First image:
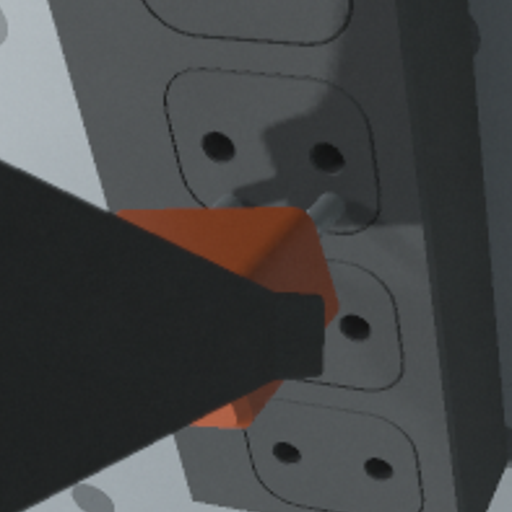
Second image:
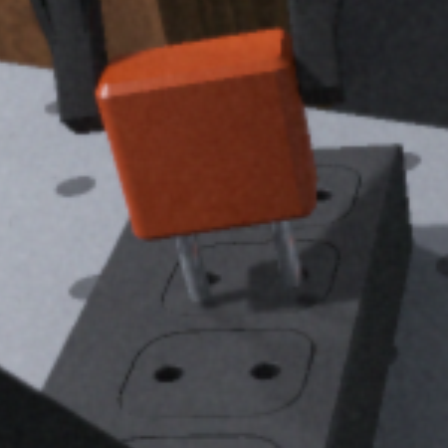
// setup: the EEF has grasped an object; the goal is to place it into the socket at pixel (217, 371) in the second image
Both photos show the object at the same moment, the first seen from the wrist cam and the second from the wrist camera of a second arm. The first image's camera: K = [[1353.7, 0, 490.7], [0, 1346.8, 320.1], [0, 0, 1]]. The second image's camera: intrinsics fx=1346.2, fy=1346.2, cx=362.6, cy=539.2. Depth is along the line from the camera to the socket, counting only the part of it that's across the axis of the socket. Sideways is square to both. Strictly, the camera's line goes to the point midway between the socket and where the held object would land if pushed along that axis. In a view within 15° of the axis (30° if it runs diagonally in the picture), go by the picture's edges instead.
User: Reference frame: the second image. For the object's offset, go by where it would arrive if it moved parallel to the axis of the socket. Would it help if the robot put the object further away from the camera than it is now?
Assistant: No
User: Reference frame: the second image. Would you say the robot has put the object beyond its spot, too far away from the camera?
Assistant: Yes
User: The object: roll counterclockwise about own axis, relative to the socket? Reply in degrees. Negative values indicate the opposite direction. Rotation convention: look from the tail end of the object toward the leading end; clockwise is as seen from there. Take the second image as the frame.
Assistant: 9
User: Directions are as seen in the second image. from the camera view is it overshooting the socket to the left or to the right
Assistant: to the right
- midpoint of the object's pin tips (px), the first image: (282, 203)
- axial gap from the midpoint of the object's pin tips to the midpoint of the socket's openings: 2 mm
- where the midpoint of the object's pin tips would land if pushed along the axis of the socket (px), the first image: (286, 198)
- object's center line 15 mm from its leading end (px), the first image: (237, 250)
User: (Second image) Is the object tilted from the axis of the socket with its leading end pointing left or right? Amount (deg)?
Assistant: right, 1°
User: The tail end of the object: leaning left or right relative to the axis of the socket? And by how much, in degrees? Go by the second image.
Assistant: left, 1°
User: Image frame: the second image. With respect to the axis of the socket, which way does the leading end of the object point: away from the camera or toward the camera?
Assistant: toward
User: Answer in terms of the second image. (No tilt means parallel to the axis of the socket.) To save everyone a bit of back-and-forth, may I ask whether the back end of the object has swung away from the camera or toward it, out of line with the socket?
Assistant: Away
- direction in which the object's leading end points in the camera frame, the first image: [0.34, -0.55, 0.77]
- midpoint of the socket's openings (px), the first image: (305, 321)
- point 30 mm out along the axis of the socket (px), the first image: (228, 434)
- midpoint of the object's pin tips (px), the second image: (247, 291)
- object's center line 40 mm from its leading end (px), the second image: (203, 98)
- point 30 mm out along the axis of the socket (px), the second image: (184, 230)
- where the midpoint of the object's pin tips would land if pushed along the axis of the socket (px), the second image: (248, 298)
